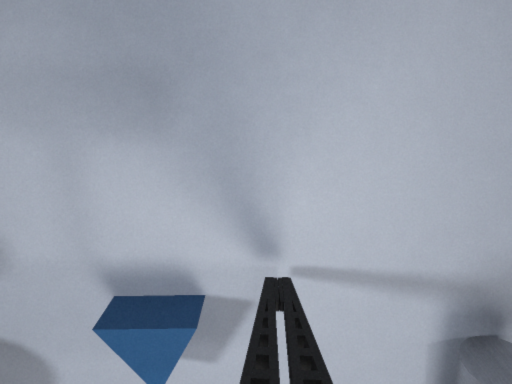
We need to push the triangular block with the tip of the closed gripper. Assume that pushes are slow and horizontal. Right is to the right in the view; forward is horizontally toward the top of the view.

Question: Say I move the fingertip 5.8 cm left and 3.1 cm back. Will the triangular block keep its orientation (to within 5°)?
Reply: No.

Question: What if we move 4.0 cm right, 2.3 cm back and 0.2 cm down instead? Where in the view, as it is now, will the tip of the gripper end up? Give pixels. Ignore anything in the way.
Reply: (348, 315)

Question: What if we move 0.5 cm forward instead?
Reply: (277, 274)
